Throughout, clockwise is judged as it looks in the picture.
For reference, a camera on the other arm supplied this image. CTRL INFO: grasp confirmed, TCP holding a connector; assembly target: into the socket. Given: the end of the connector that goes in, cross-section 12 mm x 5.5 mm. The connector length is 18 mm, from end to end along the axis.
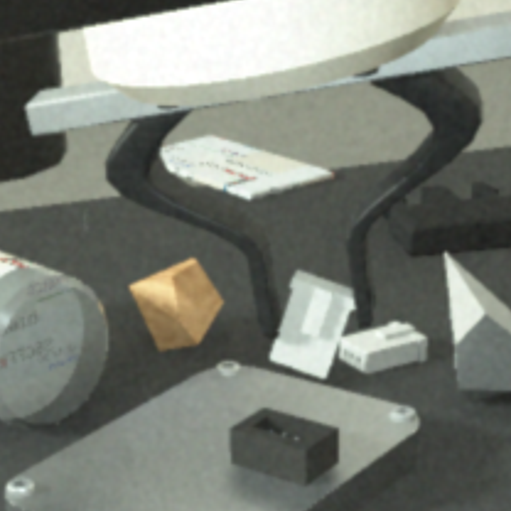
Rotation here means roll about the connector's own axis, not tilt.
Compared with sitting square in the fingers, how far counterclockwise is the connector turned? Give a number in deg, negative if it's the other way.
-2
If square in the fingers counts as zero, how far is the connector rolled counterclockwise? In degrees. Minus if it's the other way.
-2
